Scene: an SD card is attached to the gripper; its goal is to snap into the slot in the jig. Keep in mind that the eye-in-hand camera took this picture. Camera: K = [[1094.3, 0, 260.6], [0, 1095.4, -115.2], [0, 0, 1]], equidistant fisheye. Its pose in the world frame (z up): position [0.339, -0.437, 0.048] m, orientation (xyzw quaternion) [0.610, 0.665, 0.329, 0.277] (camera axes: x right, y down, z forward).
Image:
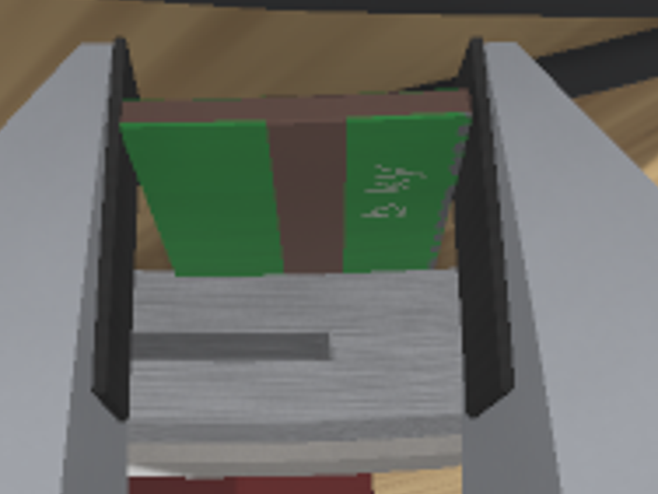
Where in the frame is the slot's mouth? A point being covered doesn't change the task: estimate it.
(228, 345)
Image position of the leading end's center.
(305, 265)
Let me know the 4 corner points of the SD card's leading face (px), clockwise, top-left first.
(177, 256), (432, 248), (434, 269), (176, 277)
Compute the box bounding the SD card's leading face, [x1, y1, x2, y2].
[176, 248, 434, 277]
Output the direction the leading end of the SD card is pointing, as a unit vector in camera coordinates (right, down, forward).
[0.06, 0.63, 0.77]
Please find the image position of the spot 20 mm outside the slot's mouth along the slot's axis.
(242, 298)
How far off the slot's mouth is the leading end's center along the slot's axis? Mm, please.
36 mm
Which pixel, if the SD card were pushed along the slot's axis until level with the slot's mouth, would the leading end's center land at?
(264, 359)
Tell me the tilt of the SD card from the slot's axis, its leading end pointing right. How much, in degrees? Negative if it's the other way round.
9
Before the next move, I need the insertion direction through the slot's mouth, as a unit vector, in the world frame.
[1.00, 0.00, 0.00]
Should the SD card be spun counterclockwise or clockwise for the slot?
Counterclockwise
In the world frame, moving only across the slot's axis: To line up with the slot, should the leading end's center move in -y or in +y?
-y
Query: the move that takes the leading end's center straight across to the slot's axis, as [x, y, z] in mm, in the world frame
[0.0, -4.4, -1.8]
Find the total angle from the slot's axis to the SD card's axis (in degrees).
9 degrees
